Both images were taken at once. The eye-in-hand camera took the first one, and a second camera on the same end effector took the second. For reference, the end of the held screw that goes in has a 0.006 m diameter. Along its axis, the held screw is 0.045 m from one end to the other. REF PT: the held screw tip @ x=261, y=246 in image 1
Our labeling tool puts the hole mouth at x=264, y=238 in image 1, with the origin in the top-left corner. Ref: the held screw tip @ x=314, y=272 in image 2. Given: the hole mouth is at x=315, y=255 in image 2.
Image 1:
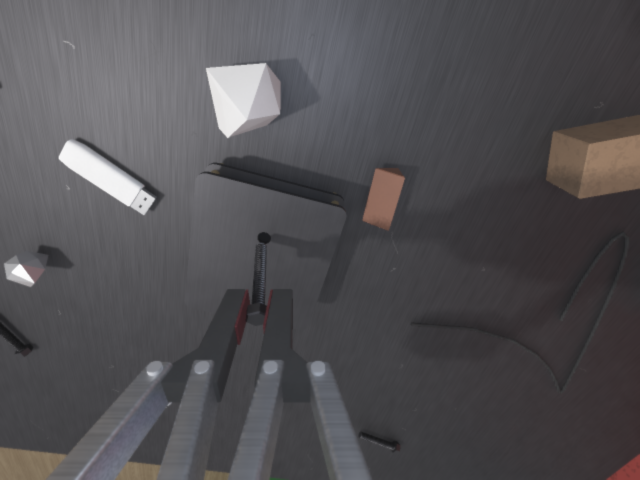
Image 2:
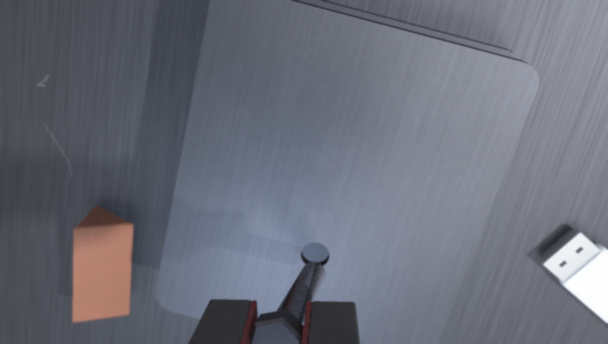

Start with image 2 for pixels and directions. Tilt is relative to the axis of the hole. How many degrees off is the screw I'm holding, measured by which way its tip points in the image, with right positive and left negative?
7.1°
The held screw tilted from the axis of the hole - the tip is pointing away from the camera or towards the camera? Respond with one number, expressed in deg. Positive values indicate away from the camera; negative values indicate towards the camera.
12.0
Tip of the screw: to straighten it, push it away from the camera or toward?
Toward
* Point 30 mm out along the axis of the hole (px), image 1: x=254, y=269
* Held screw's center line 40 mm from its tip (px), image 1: x=257, y=310
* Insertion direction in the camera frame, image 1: [0.00, -0.50, 0.87]
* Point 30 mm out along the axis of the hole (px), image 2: x=307, y=321
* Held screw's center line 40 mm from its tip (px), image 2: x=280, y=335
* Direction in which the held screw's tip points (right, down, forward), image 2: [0.17, -0.14, 0.97]
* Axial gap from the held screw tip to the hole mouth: 0.0088 m
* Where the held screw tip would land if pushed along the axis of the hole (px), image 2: x=315, y=255
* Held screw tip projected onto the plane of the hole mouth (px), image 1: x=263, y=238
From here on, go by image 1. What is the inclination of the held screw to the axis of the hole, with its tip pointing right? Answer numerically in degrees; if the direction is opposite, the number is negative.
-9.4
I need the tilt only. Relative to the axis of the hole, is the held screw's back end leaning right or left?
Right
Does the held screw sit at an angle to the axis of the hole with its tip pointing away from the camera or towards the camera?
Towards
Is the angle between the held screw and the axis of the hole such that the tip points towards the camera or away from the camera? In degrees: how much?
Towards, 10.2 degrees
